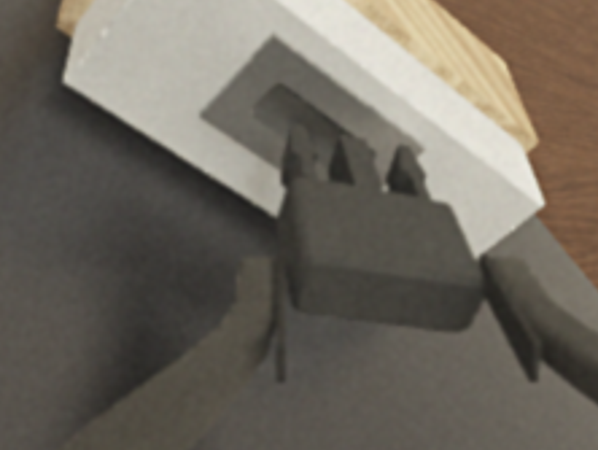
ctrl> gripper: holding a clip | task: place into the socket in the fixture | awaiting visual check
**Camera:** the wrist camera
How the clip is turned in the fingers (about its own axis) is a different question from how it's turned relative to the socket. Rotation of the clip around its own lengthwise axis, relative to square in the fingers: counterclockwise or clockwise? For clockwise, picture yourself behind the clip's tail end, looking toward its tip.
clockwise
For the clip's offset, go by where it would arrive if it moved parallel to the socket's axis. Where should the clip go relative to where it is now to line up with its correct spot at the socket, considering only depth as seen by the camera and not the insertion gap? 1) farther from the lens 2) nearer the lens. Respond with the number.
1
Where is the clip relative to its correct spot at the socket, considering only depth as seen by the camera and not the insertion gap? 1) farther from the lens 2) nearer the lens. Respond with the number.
2
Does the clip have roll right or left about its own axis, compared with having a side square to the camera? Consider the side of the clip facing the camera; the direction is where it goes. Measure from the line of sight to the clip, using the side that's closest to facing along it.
right
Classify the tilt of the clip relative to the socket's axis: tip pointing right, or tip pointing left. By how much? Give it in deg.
left, 4°
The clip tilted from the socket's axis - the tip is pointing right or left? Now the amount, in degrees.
left, 4°
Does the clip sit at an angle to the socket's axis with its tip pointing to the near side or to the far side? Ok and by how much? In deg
far side, 5°
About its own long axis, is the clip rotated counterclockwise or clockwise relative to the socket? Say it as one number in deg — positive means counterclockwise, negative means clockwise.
25
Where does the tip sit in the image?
(346, 153)
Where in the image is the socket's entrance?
(314, 134)
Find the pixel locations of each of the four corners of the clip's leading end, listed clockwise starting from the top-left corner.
(292, 123), (411, 146), (397, 182), (280, 161)
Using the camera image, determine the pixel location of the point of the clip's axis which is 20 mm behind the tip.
(365, 214)
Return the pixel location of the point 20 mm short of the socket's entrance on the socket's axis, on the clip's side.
(323, 198)
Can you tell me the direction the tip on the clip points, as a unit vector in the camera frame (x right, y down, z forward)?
[-0.11, -0.62, 0.78]
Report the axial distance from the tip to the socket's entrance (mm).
10.9 mm
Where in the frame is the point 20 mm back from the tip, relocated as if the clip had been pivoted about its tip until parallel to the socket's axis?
(357, 224)
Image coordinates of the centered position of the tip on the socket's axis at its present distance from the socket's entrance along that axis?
(319, 167)
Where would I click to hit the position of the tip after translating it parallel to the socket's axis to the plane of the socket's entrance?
(340, 120)
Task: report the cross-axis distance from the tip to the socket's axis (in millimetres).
5.6 mm
